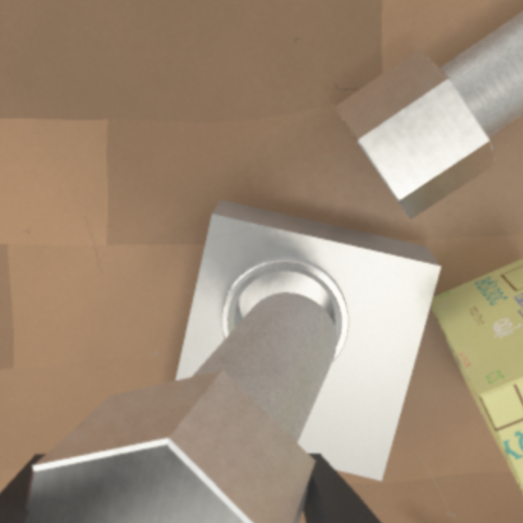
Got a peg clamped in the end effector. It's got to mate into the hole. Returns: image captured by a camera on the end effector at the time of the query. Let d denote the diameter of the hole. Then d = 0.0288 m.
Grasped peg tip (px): (289, 339)
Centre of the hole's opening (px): (284, 322)
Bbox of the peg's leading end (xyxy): [242, 292, 337, 385]
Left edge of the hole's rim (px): (233, 319)
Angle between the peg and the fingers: 17 deg
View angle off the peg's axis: 19 deg
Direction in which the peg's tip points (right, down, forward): [0.27, -0.17, 0.95]
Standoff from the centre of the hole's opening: 31.5 mm
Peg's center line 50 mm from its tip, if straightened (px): (285, 417)
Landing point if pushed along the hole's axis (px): (290, 305)
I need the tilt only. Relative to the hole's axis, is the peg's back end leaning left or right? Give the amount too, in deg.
Left, 9 deg
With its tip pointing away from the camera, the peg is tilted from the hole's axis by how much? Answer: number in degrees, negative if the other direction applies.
0
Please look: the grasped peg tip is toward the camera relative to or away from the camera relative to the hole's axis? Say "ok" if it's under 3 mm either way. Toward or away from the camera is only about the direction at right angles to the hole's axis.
Toward
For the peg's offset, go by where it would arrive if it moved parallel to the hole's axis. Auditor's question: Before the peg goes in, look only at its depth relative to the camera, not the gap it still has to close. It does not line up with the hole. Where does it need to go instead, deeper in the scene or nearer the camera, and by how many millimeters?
Deeper in the scene, 5.1 mm
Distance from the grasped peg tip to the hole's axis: 5.3 mm
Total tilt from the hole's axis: 9 deg
